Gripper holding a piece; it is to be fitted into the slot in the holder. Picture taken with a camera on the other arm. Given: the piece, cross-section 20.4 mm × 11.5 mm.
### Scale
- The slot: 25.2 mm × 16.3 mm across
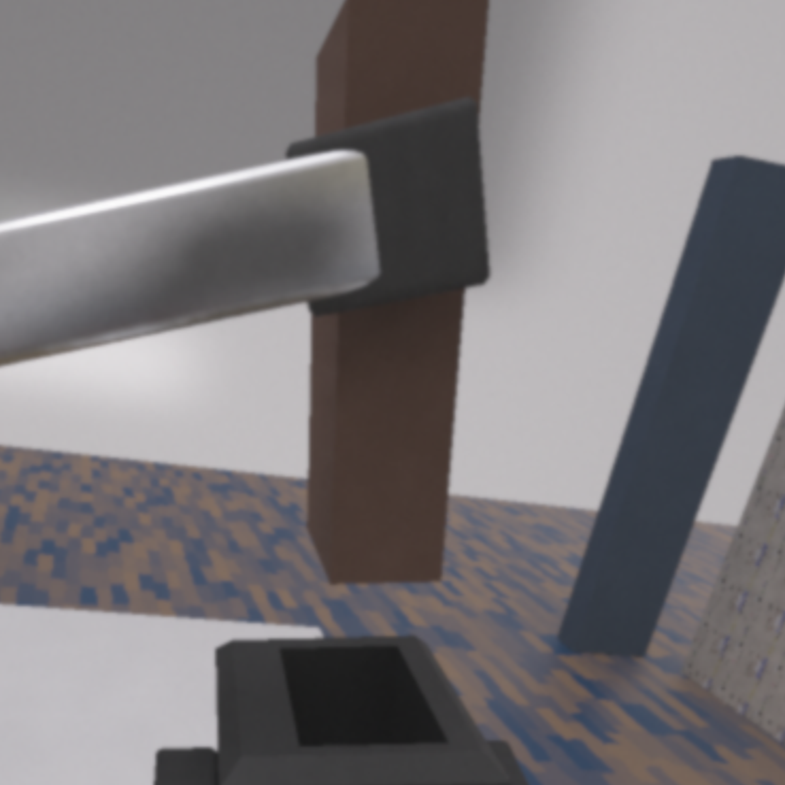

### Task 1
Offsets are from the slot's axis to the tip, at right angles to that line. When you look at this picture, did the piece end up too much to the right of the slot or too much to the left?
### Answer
right

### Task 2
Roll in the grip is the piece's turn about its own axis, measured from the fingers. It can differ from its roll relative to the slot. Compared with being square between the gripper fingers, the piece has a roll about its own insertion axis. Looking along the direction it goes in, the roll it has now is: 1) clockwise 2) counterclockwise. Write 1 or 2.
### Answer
2

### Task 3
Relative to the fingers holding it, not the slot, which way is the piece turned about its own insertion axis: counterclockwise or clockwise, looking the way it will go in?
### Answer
Counterclockwise

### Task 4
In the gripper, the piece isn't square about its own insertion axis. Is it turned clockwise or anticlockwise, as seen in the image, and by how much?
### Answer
anticlockwise, 15°
